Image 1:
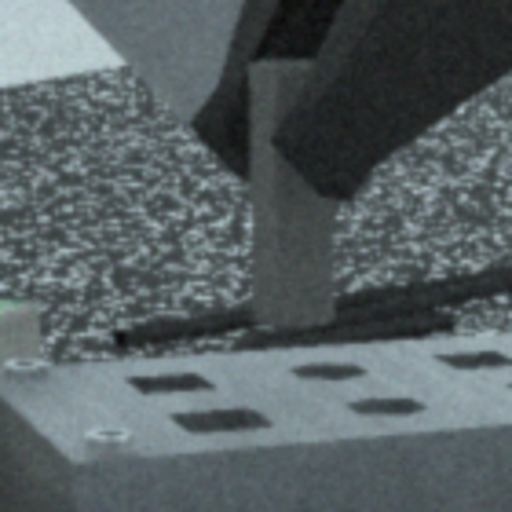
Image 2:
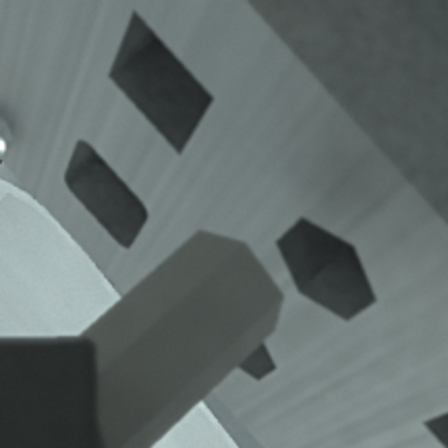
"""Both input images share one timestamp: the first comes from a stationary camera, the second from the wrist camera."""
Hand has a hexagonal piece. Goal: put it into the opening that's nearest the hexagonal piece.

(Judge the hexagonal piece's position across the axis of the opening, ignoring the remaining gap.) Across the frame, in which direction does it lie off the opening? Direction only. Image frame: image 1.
left

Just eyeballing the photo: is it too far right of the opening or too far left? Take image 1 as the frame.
It's too far left.

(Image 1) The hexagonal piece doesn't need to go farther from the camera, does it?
Yes, it does.

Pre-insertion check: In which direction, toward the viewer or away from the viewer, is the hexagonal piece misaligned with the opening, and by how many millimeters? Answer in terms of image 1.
Toward the viewer, 0.8 mm

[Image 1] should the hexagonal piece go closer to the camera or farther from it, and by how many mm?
farther from the camera, 0.8 mm
